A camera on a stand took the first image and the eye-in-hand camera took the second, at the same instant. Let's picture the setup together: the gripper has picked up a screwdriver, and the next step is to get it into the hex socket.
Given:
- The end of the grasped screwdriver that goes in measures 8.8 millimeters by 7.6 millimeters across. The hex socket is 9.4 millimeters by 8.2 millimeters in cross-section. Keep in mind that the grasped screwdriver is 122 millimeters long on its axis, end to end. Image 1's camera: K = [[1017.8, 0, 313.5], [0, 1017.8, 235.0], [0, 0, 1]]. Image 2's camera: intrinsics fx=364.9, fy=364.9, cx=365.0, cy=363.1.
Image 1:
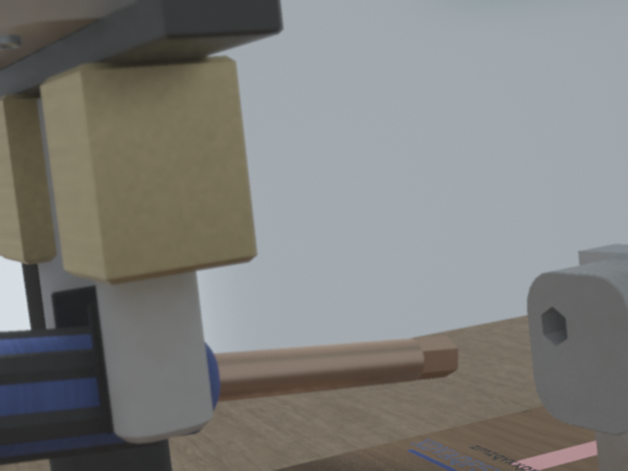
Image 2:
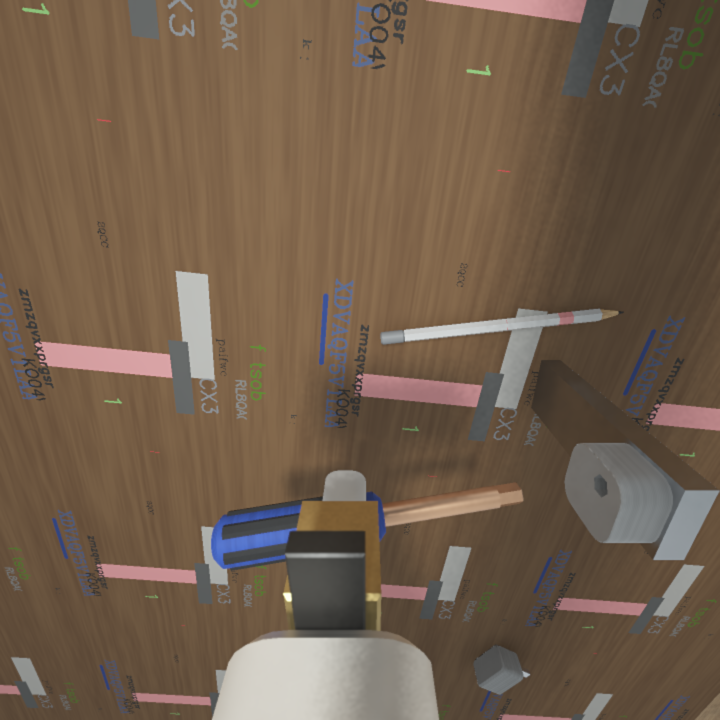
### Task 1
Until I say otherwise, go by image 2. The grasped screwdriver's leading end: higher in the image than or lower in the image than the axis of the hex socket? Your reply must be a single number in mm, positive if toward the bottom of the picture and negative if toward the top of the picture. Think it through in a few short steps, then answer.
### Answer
Tip at [518, 492], hex socket at [600, 485]
Gap along the axis ≈ 32.9 mm
Pushed straight in, it lands at [598, 492]
Its miss has a component of 7.3 px toward the bottom of the picture
Scale that way ≈ 2.62 px/mm
Offset = 7.3 / 2.62 = 2.8 mm
=> +2.8
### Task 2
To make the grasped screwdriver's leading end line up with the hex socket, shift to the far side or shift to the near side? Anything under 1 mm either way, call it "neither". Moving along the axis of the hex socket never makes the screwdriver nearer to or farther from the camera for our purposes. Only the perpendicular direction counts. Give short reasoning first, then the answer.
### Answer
Image 2: tip at [518, 492], hex socket at [600, 485]
Image 1: tip at [447, 356], hex socket at [554, 326]
Let g be the gap along the axis, d the offset away from image 2's camera, and s the offset downward in image 2
s ≈ 2.8 mm
In image 2 it looks 29.4 mm out along the axis: 0.85 g + 0.52 d = 29.4
In image 1 it looks 0.9 mm across the axis (down is positive): 0.88 d - 0.48 s = 0.9
Solving: g = 33.0 mm, d = 2.6 mm
=> near side
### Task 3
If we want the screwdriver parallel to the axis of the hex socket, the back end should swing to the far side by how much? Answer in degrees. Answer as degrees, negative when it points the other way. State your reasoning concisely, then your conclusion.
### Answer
If it were straight, the screwdriver would be seen about 68° from end-on
It's seen about 66° from end-on
Its back end leans 68 - 66 = 2° to the near side, so its tip points to the far side
=> +2
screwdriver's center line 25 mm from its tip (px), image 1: [350, 365]
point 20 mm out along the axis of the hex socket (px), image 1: [485, 342]
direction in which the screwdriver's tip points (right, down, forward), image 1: [0.84, -0.01, 0.55]
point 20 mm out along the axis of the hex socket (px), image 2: [551, 485]
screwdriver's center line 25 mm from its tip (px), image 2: [460, 502]
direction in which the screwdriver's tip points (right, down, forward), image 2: [0.99, -0.12, 0.09]
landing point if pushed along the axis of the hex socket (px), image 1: [565, 327]
